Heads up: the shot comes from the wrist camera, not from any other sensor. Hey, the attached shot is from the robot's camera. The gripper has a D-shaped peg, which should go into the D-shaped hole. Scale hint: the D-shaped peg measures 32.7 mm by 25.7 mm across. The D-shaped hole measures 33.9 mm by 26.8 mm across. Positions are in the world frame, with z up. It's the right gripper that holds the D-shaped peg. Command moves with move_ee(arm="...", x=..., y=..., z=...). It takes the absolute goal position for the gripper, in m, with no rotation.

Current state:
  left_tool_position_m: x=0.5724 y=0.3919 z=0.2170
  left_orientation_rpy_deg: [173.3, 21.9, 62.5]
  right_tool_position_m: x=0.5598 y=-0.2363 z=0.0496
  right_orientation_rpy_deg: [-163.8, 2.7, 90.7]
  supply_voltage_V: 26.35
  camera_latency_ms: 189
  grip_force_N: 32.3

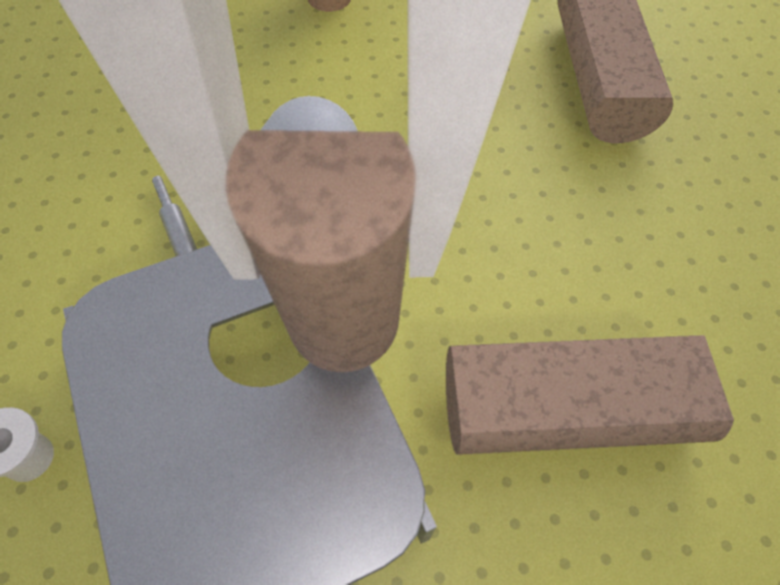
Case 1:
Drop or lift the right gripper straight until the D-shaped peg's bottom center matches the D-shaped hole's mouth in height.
move_ee(arm="right", x=0.5598, y=-0.2363, z=0.0397)
